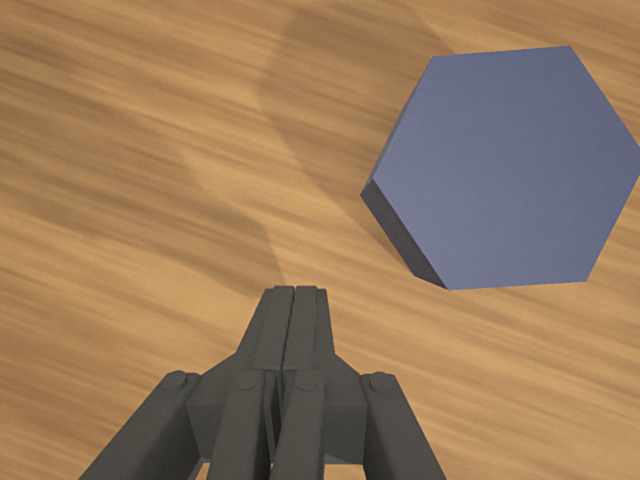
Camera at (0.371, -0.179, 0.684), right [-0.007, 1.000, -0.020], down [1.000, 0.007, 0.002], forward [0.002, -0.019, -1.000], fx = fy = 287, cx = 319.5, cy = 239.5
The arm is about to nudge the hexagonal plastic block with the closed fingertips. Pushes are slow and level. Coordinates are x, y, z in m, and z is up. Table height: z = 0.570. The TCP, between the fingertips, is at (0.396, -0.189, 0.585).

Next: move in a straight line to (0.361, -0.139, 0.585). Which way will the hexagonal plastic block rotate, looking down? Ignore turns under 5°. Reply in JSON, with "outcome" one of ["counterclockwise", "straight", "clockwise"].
{"outcome": "straight"}

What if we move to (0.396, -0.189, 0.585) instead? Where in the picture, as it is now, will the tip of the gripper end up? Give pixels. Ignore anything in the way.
(295, 312)
